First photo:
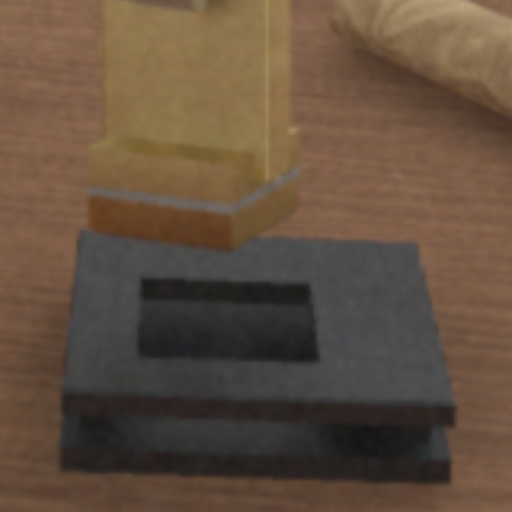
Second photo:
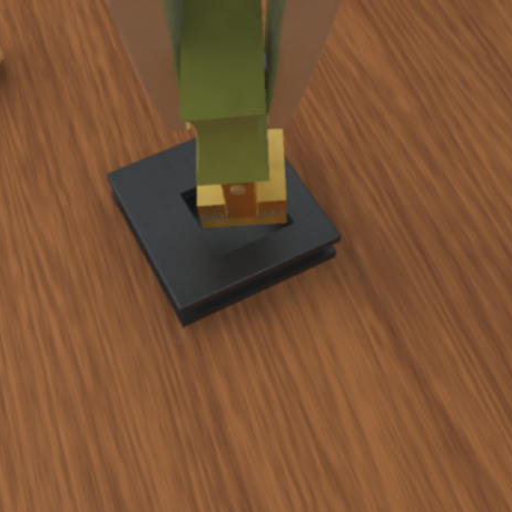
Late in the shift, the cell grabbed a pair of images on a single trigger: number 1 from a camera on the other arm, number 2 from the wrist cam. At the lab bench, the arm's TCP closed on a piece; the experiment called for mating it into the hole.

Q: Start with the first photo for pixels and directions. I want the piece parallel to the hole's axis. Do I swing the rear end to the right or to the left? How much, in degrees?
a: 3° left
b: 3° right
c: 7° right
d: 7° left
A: b

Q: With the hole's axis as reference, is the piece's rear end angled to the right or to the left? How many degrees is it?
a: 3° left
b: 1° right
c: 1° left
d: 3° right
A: a

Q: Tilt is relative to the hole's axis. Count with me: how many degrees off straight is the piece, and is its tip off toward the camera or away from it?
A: 7 degrees, toward the camera.

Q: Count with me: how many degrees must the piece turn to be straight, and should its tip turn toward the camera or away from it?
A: 7 degrees, away from the camera.
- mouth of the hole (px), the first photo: (227, 319)
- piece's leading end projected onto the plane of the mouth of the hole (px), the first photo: (190, 315)
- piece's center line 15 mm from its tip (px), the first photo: (195, 95)
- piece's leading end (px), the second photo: (243, 191)
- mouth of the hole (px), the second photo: (236, 208)
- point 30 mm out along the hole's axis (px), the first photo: (240, 76)
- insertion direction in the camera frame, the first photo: [-0.05, 0.96, 0.28]
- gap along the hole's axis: 11.7 mm
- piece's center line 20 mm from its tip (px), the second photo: (236, 134)
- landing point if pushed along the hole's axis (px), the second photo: (242, 221)
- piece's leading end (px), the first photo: (195, 223)
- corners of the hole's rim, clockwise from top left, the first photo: (140, 277), (310, 283), (320, 363), (137, 357)
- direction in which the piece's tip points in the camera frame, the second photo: [0.12, 0.32, 0.94]
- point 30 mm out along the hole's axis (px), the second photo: (238, 115)

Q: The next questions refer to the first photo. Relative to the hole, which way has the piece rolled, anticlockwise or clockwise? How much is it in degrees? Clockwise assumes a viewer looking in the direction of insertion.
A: clockwise, 27°

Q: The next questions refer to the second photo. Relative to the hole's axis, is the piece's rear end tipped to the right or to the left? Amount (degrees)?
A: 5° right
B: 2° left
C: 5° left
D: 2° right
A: C
